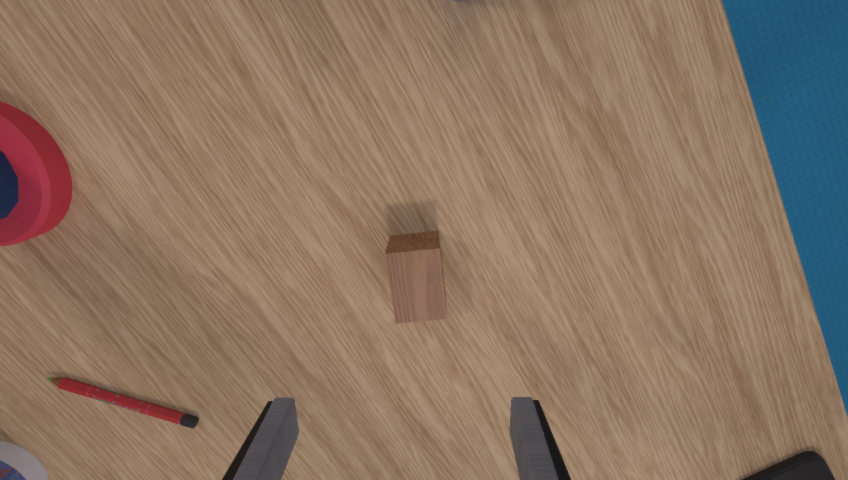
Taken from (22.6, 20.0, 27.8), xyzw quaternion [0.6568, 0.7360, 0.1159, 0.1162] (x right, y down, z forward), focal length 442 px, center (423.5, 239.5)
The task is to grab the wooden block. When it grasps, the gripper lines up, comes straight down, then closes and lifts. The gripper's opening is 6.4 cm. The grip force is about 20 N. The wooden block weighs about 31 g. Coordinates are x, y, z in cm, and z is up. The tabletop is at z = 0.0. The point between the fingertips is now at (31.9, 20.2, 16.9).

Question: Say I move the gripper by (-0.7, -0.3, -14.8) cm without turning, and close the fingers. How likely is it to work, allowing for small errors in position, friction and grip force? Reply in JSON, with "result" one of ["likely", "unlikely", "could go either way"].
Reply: {"result": "could go either way"}

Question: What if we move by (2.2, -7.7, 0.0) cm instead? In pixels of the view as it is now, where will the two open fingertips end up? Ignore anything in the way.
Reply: (50, 446) and (251, 446)

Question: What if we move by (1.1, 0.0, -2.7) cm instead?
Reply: (318, 387) and (492, 386)

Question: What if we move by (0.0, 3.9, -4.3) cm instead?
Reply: (428, 350) and (591, 349)

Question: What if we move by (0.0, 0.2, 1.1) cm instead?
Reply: (292, 442) and (522, 442)
